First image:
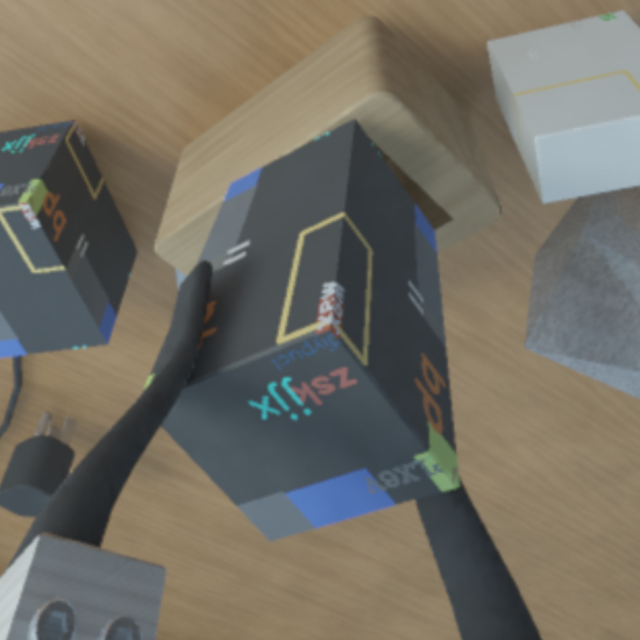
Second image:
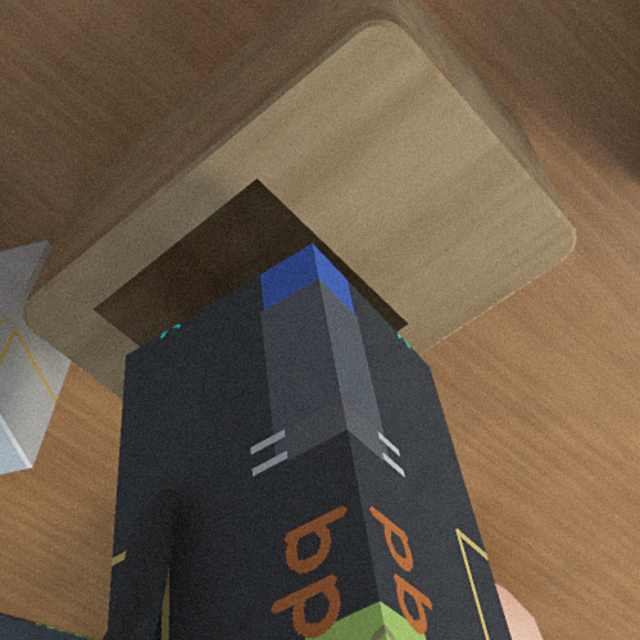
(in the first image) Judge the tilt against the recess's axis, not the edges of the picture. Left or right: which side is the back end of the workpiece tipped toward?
Left

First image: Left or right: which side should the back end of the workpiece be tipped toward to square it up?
Right

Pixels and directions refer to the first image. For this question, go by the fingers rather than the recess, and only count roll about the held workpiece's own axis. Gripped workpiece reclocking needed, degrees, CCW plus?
+22.8°

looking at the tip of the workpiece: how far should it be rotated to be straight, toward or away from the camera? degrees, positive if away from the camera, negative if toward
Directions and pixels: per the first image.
-8.2°

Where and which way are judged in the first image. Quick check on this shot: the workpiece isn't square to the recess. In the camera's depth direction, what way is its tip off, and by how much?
Away from the camera, 8.2°

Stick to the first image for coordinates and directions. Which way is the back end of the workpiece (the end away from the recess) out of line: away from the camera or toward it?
Toward it

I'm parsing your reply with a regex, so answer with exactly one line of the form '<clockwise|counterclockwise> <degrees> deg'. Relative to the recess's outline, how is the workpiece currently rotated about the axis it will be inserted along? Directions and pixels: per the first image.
clockwise 6.8 deg

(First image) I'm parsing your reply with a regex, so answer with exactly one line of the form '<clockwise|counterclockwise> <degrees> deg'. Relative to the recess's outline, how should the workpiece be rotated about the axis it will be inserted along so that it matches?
counterclockwise 6.8 deg

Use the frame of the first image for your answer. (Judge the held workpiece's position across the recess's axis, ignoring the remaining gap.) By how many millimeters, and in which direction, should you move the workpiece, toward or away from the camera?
7.5 mm away from the camera

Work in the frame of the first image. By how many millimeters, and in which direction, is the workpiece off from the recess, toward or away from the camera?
7.5 mm toward the camera

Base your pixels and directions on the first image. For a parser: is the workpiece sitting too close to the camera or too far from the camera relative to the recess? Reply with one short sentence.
It is too close to the camera.

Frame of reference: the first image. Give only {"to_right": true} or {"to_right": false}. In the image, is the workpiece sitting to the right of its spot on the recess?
{"to_right": false}

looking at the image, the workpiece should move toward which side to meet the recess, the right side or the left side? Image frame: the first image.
the right side
